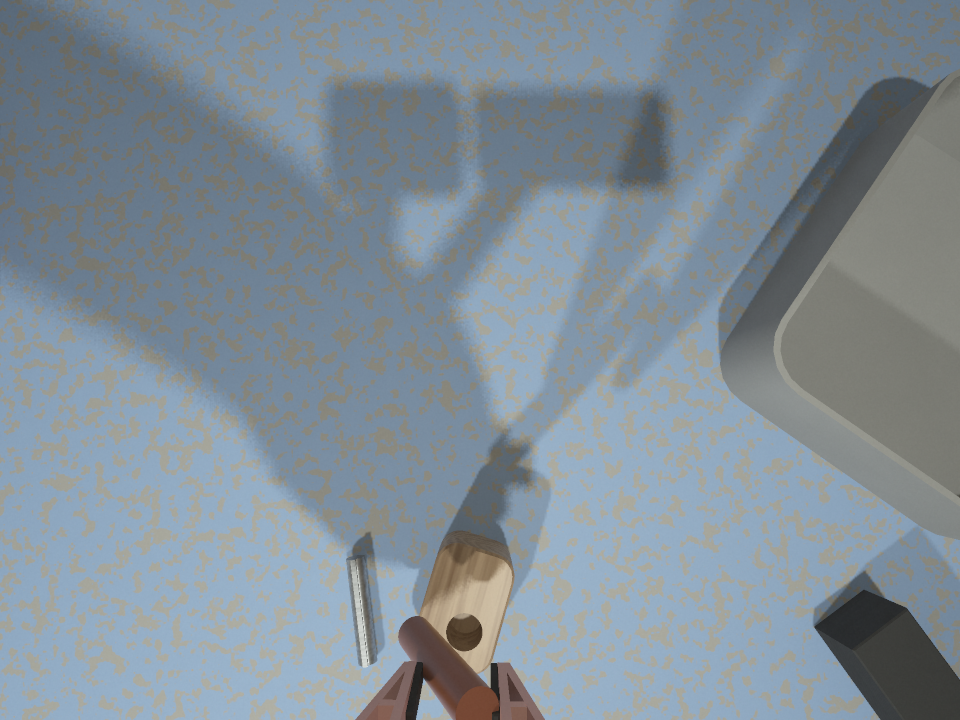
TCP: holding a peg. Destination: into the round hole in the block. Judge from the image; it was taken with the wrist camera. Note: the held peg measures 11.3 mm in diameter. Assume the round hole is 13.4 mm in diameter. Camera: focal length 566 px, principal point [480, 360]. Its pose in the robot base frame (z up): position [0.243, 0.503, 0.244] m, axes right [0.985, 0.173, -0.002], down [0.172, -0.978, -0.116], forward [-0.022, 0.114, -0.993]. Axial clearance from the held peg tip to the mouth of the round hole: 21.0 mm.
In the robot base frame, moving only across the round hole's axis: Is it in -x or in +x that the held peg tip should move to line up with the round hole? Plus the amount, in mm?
+x, 16.7 mm

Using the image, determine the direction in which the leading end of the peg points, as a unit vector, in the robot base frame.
[-0.37, -0.07, -0.92]

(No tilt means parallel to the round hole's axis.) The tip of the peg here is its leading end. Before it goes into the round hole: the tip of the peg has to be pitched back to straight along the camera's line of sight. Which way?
Toward the lens

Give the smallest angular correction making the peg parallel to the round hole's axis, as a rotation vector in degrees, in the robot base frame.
[4, -22, 0]

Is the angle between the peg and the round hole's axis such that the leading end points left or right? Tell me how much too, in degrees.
left, 21.9°

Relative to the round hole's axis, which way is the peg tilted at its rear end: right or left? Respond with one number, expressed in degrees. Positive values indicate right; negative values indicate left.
21.9

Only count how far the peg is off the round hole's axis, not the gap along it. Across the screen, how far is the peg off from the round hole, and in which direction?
16.8 mm to the left

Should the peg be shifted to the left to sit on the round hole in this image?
No

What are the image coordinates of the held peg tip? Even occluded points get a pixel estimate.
[414, 633]

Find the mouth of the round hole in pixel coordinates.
[464, 632]

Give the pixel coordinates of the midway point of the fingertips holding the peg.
[456, 671]

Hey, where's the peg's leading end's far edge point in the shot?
[411, 652]

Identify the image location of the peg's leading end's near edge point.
[418, 616]

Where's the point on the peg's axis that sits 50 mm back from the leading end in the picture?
[469, 701]

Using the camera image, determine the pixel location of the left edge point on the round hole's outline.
[446, 628]

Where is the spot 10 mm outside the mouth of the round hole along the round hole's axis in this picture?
[463, 642]

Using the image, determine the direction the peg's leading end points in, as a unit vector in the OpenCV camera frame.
[-0.38, 0.11, 0.92]

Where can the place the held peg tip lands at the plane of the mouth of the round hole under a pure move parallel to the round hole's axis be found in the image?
[421, 613]

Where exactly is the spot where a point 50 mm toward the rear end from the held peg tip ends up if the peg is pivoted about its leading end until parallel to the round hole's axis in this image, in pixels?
[391, 709]
